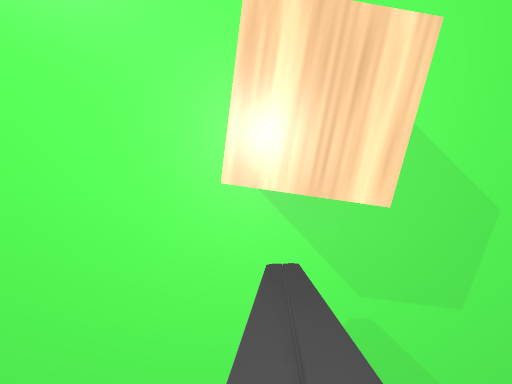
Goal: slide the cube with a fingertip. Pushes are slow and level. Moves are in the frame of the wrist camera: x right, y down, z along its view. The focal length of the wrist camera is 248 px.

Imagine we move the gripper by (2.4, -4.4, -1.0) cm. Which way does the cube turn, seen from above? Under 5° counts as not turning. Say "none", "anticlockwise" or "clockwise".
anticlockwise

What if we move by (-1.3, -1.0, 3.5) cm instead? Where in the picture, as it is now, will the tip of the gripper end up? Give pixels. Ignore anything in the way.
(251, 232)

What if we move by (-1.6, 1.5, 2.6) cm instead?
(245, 283)

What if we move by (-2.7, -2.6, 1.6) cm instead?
(221, 204)

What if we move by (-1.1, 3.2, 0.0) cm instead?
(255, 347)

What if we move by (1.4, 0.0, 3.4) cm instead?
(300, 250)

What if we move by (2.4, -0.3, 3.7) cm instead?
(316, 244)
